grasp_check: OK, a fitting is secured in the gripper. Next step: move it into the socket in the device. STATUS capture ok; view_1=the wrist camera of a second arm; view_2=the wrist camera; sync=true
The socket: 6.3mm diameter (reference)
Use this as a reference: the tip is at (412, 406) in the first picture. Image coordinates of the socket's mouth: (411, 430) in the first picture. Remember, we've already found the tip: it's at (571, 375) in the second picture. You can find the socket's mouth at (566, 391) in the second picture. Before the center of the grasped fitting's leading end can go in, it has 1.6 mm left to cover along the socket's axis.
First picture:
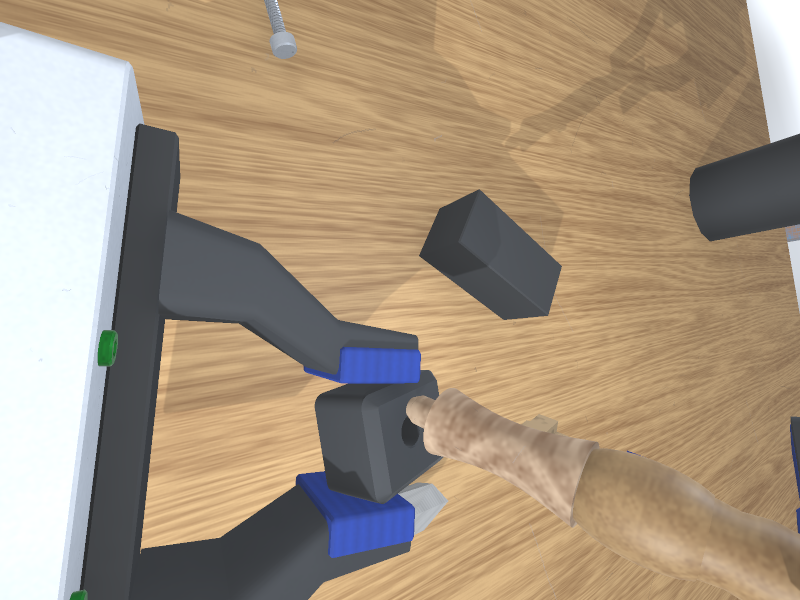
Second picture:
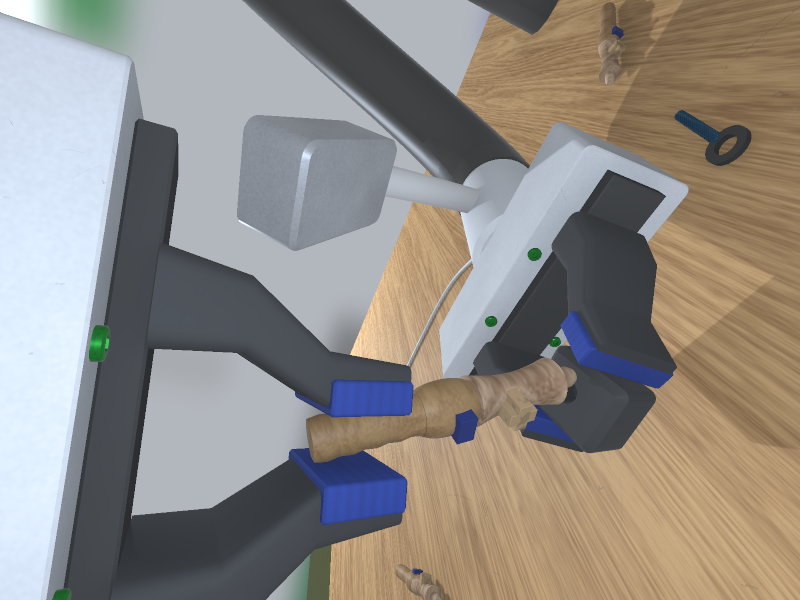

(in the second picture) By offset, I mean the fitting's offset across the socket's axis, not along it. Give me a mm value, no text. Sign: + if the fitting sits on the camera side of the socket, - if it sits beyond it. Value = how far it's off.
2.8
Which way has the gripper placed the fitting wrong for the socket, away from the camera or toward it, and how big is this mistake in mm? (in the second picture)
Toward the camera, 2.8 mm.
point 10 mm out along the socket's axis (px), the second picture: (544, 391)
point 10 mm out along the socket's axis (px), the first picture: (453, 434)
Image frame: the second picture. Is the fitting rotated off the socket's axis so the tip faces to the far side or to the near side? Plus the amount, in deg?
13 degrees to the near side
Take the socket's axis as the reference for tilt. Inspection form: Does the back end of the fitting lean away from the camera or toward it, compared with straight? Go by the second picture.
The back end leans 13° away from the camera.
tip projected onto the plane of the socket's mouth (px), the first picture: (406, 406)
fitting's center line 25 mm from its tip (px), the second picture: (496, 394)
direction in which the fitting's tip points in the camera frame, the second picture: [0.93, -0.13, 0.36]
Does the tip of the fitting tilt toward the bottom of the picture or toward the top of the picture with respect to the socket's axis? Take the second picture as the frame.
up
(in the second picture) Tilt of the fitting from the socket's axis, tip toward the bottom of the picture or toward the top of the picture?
up
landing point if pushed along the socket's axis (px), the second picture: (574, 375)
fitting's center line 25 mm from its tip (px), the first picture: (531, 459)
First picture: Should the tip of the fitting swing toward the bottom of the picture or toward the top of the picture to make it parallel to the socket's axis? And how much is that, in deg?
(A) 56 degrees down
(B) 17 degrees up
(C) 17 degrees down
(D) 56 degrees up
C
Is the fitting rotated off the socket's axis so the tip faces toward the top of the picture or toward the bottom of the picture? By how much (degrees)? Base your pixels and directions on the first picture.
17 degrees up
